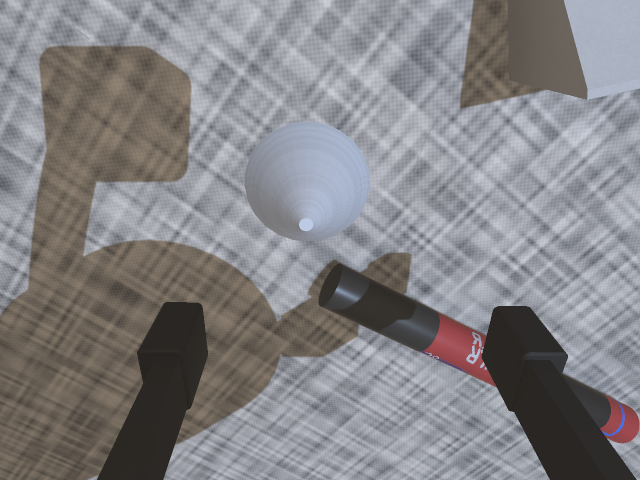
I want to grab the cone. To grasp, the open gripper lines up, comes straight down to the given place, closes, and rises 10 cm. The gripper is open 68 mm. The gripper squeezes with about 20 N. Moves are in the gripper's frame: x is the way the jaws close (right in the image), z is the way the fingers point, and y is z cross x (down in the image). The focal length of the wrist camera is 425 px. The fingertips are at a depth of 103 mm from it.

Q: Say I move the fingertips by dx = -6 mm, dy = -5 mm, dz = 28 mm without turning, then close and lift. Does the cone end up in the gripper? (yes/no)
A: no
